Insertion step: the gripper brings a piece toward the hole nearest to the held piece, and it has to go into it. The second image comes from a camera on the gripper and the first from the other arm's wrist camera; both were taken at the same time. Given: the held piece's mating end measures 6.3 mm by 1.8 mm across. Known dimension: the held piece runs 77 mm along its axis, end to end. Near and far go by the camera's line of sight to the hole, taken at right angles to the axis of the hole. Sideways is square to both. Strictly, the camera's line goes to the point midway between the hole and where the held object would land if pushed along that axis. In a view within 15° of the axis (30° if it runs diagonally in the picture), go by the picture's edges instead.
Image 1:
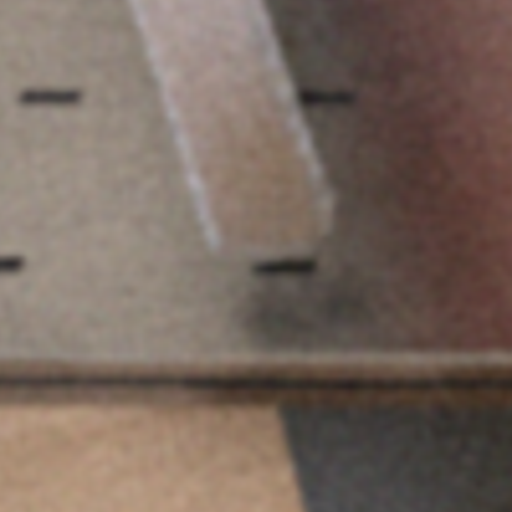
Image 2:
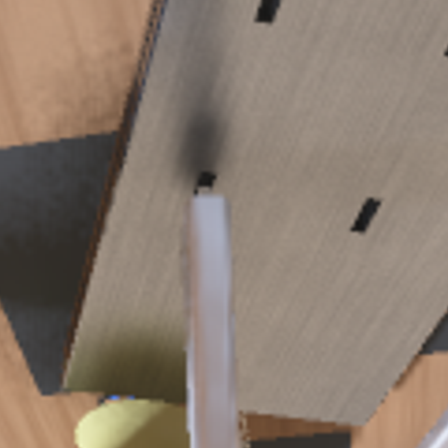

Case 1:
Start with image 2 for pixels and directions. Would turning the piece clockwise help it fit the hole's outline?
Yes.

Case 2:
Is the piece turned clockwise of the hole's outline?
No.

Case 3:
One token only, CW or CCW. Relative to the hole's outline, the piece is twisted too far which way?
CCW
